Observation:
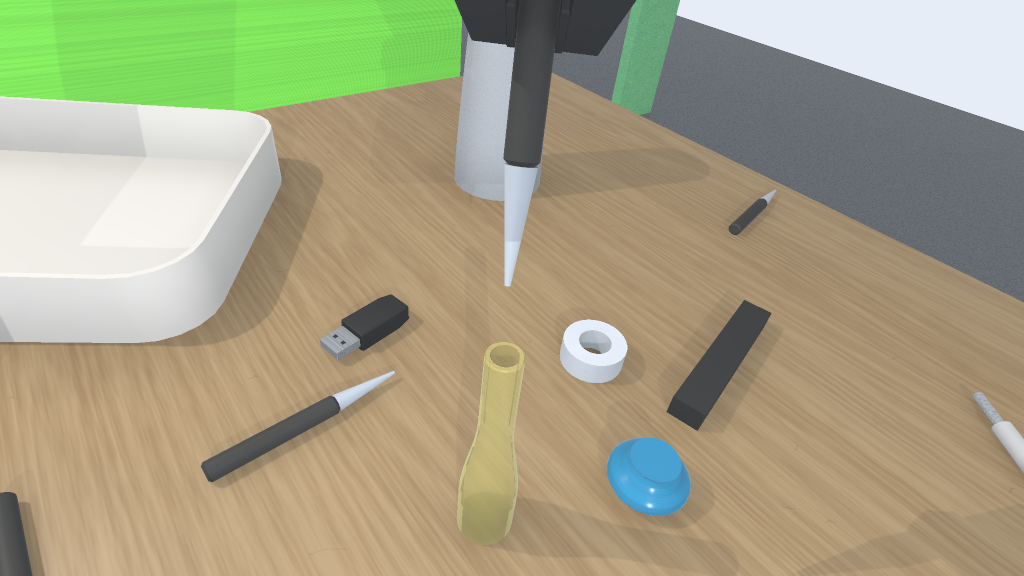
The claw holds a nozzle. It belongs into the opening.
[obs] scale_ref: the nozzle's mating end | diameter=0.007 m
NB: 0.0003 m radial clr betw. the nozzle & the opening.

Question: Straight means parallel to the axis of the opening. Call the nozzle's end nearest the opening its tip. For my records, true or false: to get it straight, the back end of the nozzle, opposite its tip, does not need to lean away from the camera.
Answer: True
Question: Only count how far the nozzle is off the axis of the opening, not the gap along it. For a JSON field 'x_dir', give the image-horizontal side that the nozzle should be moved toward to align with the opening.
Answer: right
